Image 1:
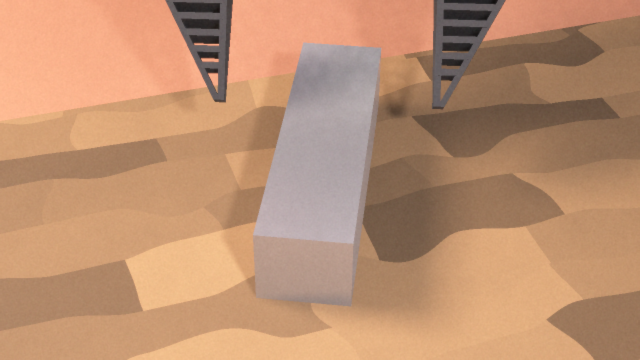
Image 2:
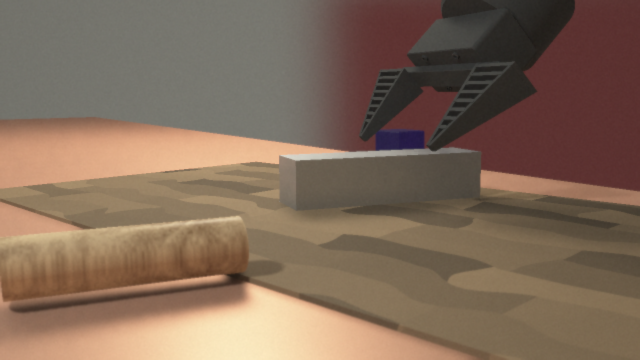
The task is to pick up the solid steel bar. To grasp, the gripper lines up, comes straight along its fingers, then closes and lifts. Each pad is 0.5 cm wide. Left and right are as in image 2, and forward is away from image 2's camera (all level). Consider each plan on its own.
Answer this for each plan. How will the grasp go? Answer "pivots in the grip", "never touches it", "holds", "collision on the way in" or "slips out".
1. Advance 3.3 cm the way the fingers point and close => holds
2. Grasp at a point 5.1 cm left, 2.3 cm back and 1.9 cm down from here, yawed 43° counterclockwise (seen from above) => collision on the way in
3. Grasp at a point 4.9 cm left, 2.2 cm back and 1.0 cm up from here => never touches it
